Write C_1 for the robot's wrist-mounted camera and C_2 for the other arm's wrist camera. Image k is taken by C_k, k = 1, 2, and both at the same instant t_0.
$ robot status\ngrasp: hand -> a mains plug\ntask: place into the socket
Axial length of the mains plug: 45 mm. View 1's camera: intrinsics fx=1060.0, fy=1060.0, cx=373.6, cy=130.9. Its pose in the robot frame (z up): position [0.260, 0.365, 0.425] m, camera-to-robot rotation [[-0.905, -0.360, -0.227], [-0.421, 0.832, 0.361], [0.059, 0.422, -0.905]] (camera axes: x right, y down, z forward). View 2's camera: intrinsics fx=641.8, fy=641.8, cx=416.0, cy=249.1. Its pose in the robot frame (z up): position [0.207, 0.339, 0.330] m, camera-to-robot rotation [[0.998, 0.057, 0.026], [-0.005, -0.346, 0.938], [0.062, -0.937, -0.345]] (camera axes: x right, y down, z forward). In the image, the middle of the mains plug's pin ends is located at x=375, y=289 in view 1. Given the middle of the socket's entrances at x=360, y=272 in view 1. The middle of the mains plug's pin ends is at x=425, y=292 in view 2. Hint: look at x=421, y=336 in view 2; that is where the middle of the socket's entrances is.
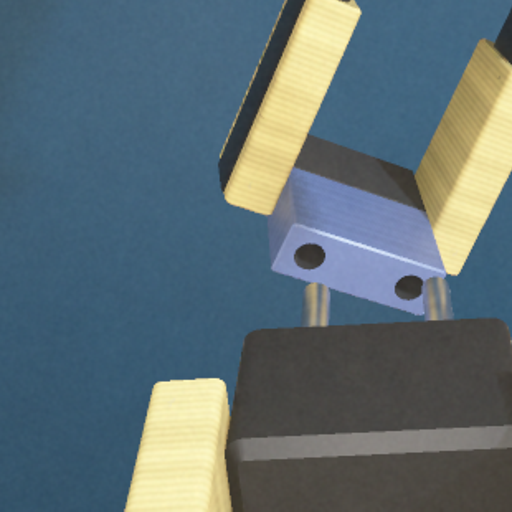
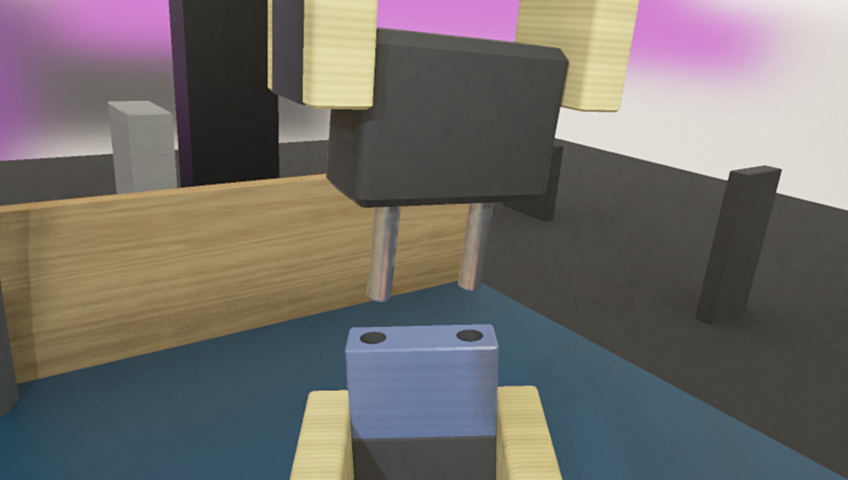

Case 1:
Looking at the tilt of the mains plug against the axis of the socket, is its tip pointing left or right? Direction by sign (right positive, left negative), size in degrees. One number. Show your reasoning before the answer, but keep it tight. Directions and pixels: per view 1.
Tip at x=375, y=289
30 mm back along its center line: x=379, y=411
If it were straight, that would be at x=405, y=421
The difference has a component of 23.7 px left
At about 7.44 px/mm, that's 23.7 / 7.44 = 3.2 mm
Its back end leans asin(3.2 / 30) = 6° that way, so its tip points right
Final answer: +6
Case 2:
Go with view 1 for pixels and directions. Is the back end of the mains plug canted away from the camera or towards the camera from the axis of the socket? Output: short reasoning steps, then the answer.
If it were straight, the mains plug would be seen about 37° from end-on
It's seen about 33° from end-on
Its back end leans 37 - 33 = 4° towards the camera, so its tip points away from the camera
Final answer: towards
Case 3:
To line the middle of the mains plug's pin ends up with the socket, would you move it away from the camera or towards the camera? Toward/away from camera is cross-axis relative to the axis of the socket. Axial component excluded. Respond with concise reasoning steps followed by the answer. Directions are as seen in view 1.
View 1: tip at x=375, y=289, socket at x=360, y=272
View 2: tip at x=425, y=292, socket at x=421, y=336
Let g be the gap along the axis, d the offset away from view 1's camera, and s the offset to the right in view 1
s ≈ 1.9 mm
In view 1 it looks 3.2 mm out along the axis: 0.59 g + 0.81 d - 0.01 s = 3.2
In view 2 it looks 8.0 mm out along the axis: 0.89 g + 0.37 d - 0.26 s = 8.0
Solving: g = 11.3 mm, d = -4.3 mm
Final answer: away
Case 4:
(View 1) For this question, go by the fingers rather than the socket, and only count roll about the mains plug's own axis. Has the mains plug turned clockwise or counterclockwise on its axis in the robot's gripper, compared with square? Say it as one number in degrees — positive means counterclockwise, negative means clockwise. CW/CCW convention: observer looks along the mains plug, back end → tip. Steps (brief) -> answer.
Across its tip, its midline runs from x=303, y=293 to x=448, y=285
Square in the fingers, that would run from x=303, y=293 to x=448, y=286
So it's rolled about 0°
Final answer: 0
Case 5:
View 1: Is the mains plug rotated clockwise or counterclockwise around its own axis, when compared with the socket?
counterclockwise
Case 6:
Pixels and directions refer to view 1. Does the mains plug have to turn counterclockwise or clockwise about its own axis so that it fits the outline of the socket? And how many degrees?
clockwise, 28°
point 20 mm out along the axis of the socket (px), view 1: x=376, y=347
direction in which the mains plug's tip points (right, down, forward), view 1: [-0.01, -0.41, 0.91]
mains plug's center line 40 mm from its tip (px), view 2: x=453, y=68
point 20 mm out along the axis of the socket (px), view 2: x=419, y=240
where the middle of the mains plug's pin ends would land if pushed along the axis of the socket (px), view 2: x=426, y=347
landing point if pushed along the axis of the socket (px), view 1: x=366, y=249
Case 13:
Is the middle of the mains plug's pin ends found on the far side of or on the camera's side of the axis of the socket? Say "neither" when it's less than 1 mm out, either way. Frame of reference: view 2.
camera's side
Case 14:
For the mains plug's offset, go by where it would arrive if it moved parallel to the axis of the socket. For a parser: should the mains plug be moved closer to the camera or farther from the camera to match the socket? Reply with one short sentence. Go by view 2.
It should be moved farther from the camera.
